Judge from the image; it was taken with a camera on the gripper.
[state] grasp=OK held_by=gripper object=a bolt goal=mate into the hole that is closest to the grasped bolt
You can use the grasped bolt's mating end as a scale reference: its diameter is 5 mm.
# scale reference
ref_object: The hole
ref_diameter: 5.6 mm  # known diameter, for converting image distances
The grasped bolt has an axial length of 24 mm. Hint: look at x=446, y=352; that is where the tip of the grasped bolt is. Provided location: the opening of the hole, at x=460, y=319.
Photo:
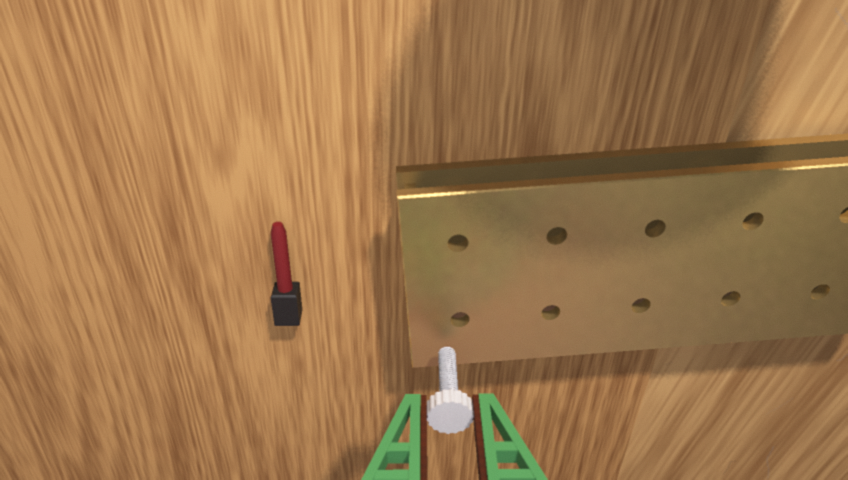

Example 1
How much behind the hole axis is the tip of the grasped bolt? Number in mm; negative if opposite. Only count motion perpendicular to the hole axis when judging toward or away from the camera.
7.5
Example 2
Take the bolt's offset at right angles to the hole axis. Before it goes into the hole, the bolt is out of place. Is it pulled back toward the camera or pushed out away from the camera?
Pushed out
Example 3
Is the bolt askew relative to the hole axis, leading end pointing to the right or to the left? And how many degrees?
right, 2.9°
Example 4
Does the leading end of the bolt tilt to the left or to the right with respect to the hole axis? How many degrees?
right, 2.9°
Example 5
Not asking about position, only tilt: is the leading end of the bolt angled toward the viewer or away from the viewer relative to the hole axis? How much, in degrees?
away, 0.6°
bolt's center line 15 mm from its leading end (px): x=448, y=391
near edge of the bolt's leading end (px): x=445, y=346
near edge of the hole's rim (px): x=459, y=312
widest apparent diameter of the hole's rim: 19 px
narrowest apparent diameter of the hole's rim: 15 px
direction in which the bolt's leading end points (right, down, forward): [0.00, -0.54, 0.84]
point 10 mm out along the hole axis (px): x=463, y=343
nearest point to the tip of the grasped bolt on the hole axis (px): x=461, y=331
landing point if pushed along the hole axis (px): x=445, y=341
